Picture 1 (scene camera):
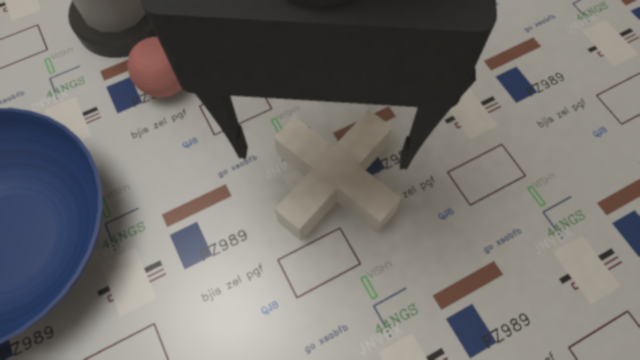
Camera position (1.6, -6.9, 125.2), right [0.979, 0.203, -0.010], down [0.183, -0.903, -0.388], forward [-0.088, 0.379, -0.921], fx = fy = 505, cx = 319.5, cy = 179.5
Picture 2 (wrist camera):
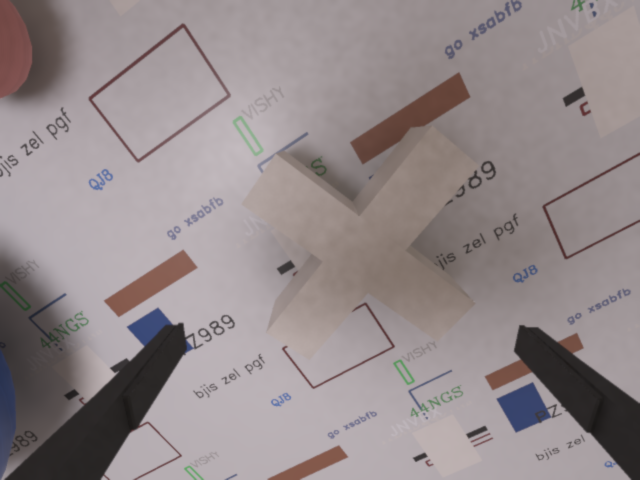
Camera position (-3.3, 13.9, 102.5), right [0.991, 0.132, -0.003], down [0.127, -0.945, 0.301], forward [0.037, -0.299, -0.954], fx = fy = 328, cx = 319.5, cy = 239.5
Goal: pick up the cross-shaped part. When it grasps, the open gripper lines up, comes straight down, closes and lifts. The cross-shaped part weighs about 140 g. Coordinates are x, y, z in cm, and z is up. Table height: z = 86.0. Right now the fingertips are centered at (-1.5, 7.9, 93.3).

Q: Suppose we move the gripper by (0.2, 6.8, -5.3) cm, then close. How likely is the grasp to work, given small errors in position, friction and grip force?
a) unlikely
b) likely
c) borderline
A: a
